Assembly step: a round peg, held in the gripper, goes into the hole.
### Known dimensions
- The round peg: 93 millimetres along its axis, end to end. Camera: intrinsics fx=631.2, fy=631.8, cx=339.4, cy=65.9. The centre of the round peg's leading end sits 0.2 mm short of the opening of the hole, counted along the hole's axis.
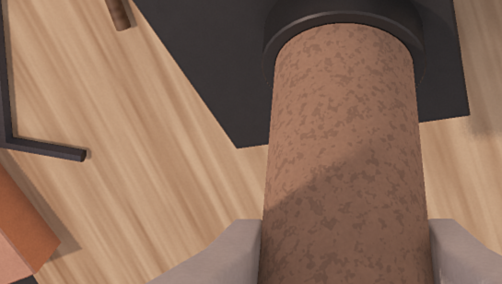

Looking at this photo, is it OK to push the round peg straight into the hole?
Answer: Yes. It's lined up and straight, so guide it straight in.
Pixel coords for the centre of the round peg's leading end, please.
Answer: (344, 70)
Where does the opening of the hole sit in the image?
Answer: (344, 69)
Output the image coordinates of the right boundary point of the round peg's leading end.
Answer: (412, 70)
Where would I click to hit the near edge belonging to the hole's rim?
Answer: (343, 22)
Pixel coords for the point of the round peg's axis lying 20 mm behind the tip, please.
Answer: (344, 153)
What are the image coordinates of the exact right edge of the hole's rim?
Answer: (413, 68)
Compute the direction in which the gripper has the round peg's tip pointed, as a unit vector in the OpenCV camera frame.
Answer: [0.00, -0.77, 0.64]
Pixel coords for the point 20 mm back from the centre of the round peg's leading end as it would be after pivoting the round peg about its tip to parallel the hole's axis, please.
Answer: (345, 153)
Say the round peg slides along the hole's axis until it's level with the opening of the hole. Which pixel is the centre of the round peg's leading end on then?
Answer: (344, 69)
